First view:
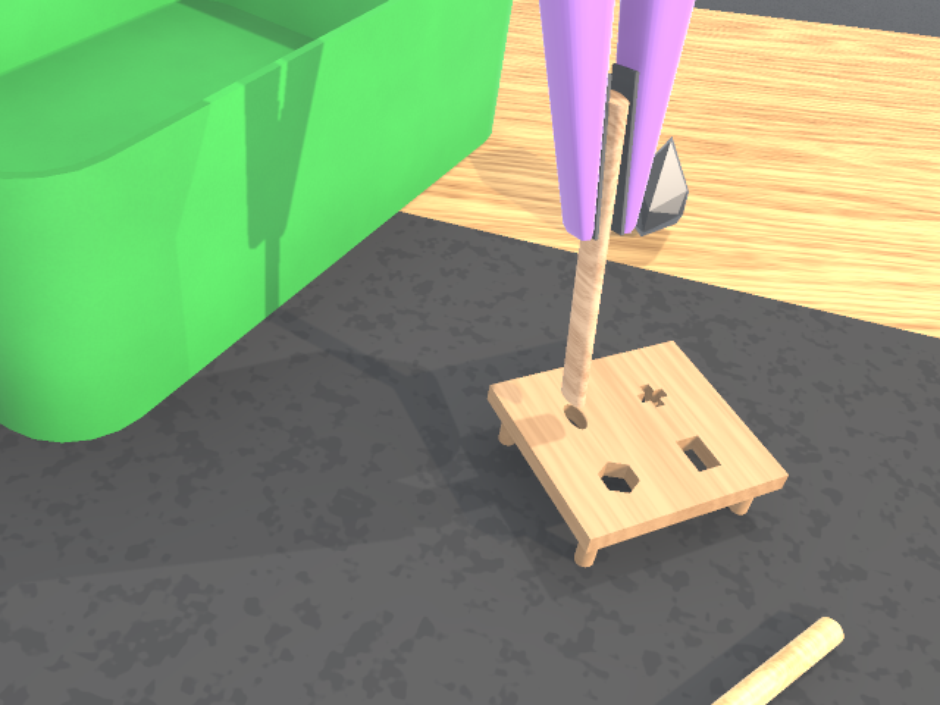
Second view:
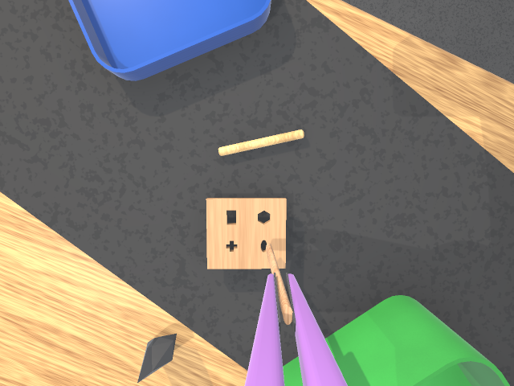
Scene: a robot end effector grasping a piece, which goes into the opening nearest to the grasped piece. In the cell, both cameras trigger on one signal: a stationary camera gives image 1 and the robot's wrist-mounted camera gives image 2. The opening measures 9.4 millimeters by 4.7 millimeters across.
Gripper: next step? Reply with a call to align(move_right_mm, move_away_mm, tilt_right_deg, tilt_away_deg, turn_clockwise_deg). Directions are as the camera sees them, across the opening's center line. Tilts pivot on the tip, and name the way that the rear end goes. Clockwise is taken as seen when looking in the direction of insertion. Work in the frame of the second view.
align(-3.2, 0.1, -2, -6, 0)
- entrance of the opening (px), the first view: (575, 416)
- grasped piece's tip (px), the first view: (572, 396)
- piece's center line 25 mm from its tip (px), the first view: (583, 317)
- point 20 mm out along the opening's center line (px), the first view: (591, 360)
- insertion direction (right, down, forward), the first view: [-0.13, 0.73, 0.67]
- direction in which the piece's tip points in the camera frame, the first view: [-0.04, 0.78, 0.62]
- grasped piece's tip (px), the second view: (268, 248)
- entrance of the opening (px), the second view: (263, 246)
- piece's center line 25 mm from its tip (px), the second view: (273, 263)
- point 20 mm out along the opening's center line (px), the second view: (265, 254)
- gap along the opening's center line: 9.0 mm
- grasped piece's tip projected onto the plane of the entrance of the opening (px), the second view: (268, 245)
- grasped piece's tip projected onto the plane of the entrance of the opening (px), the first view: (566, 420)
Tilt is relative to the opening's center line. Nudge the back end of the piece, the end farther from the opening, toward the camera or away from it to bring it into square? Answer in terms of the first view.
Toward the camera
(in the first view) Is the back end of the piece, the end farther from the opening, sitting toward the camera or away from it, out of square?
Away from it
